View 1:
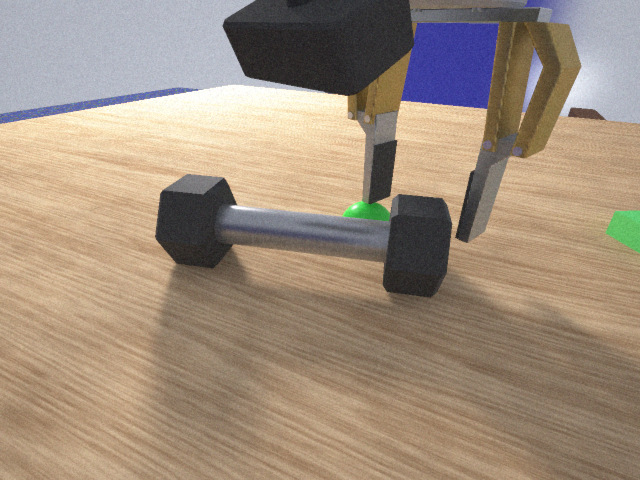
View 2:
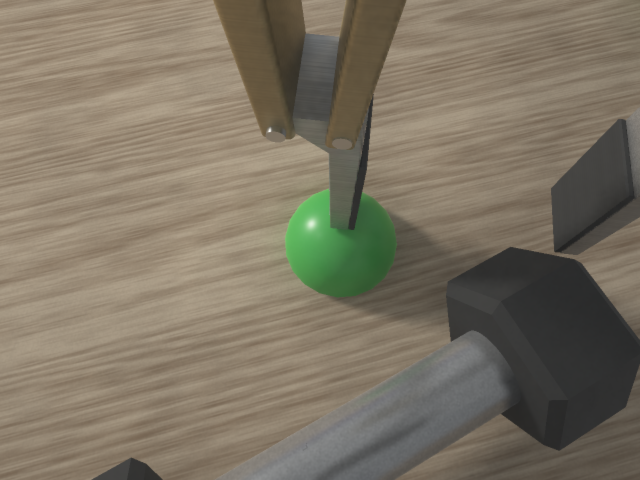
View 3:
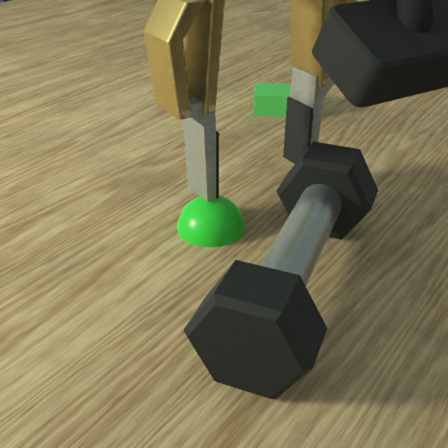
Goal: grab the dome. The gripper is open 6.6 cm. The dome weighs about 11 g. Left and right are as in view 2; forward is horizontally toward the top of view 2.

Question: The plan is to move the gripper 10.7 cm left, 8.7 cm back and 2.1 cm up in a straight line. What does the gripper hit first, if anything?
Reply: The dumbbell
